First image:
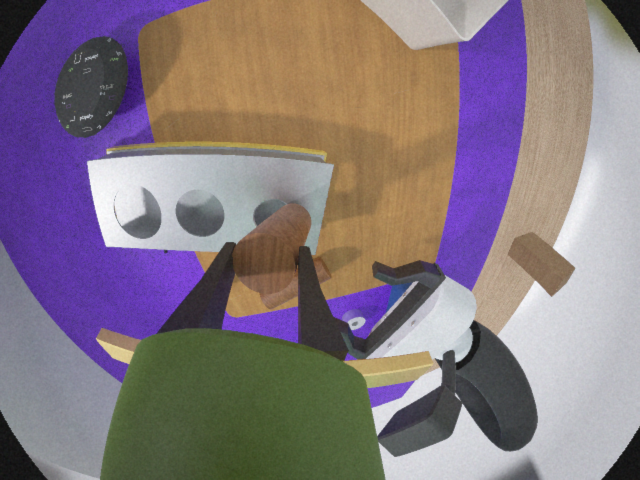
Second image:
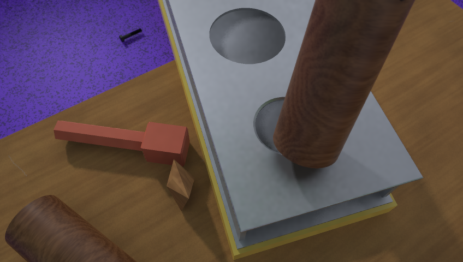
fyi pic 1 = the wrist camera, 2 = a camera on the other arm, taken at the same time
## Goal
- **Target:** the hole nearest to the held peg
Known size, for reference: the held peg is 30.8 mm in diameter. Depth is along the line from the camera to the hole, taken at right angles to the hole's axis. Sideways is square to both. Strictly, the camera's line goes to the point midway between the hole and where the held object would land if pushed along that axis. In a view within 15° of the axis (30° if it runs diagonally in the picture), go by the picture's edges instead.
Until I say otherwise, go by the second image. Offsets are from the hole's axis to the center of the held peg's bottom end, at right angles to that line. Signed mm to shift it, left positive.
11.4 mm

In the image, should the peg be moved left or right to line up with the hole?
Left
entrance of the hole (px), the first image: (272, 217)
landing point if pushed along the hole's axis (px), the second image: (302, 152)
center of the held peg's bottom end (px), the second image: (305, 143)
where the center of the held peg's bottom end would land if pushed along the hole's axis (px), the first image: (291, 217)
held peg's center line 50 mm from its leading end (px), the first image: (280, 239)
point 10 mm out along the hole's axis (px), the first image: (273, 222)

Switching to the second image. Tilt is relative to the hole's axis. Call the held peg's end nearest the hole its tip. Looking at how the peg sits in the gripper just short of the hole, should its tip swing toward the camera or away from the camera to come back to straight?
Its tip should swing 22° away from the camera.

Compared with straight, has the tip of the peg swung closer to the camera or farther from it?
closer
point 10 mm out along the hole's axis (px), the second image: (290, 114)
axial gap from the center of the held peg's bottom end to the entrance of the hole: 8.8 mm
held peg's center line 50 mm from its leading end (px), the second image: (345, 44)
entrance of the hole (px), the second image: (287, 124)

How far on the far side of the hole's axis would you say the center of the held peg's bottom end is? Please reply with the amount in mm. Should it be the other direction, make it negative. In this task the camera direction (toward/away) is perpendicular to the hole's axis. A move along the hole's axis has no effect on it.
-11.8
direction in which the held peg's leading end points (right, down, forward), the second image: [-0.16, 0.76, 0.63]
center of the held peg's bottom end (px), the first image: (292, 221)
